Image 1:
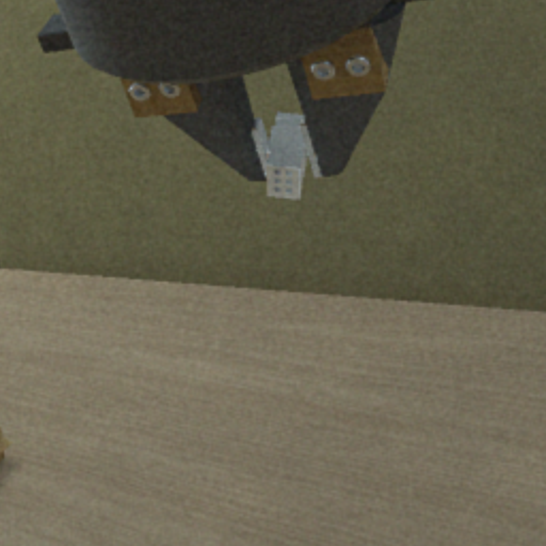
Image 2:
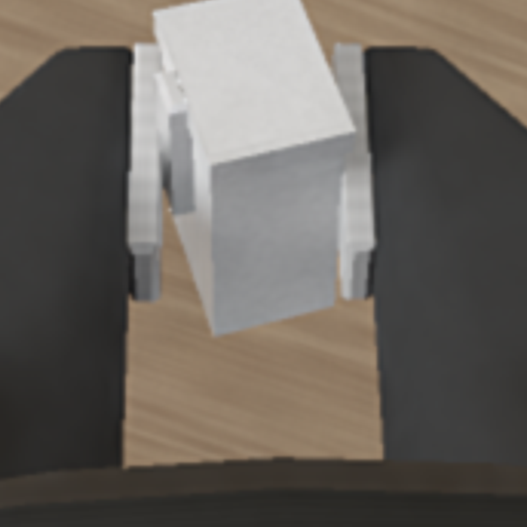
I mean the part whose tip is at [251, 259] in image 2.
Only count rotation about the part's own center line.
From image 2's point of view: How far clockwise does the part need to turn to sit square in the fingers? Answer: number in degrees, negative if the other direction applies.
16
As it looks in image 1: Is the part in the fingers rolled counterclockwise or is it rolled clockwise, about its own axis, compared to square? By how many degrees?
clockwise, 16°
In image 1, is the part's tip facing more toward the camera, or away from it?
toward
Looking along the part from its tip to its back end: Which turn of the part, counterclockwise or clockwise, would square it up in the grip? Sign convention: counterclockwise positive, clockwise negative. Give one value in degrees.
16
